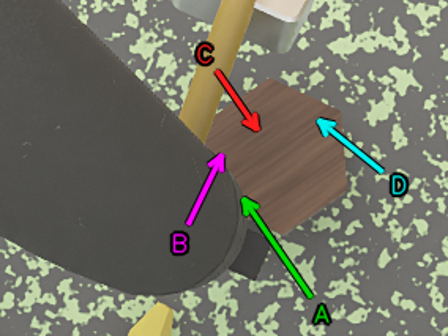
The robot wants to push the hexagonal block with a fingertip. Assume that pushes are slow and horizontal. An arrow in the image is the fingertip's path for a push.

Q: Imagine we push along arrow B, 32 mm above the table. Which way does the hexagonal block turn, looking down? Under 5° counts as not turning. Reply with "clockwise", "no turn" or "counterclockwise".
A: clockwise
